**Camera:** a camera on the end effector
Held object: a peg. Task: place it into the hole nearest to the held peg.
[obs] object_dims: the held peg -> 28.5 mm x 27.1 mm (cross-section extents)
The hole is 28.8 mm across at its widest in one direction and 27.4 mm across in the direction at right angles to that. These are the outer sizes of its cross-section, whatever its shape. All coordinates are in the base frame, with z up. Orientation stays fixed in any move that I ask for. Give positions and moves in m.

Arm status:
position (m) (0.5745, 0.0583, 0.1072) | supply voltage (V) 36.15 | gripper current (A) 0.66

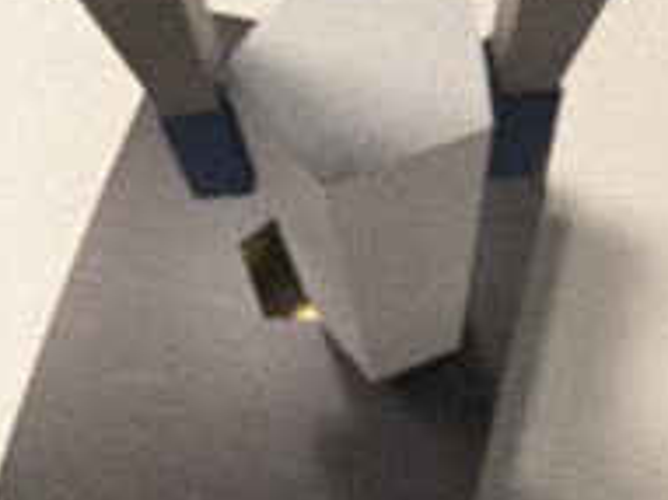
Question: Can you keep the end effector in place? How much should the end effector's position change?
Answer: (0.0000, 0.0000, 0.0000)
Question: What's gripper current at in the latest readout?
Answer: 0.66 A
